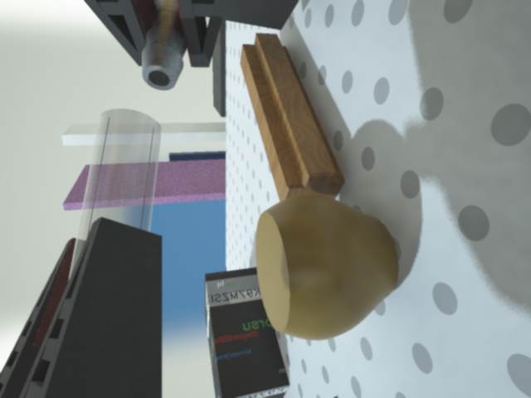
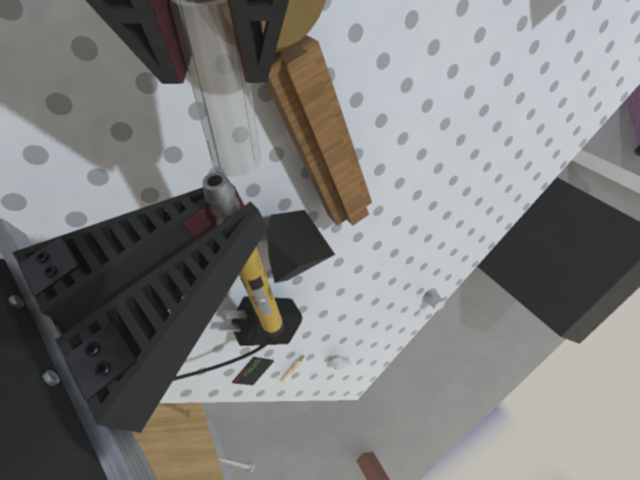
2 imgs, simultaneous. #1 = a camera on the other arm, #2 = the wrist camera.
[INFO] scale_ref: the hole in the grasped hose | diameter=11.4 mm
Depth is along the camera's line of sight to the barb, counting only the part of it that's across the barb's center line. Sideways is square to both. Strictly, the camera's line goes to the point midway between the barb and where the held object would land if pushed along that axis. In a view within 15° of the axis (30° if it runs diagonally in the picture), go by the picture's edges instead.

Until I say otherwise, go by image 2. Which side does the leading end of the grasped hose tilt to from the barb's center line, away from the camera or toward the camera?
Toward
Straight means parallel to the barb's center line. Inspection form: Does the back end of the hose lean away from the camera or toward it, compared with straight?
The back end leans 3° away from the camera.
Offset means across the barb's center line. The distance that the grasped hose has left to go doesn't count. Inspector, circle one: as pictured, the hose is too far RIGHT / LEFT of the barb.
Right
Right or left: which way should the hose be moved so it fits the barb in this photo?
left
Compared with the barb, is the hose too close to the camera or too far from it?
Too close
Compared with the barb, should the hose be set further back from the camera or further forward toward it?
Further back
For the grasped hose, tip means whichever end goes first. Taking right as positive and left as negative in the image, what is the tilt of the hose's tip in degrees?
-5°
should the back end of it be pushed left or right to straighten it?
left
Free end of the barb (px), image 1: [159, 78]
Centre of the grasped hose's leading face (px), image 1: [131, 124]
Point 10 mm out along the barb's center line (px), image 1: [152, 108]
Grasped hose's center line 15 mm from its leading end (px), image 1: [123, 176]
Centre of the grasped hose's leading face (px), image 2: [236, 161]
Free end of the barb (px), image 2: [214, 180]
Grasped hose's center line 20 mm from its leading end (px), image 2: [225, 105]
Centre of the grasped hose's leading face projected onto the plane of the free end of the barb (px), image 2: [243, 182]
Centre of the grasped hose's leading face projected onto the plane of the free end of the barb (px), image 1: [138, 96]
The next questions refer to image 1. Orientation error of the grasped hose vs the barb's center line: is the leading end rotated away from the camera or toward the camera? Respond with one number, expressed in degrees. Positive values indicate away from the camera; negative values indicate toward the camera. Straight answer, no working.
-5
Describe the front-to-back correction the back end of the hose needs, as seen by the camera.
Leaning toward the camera
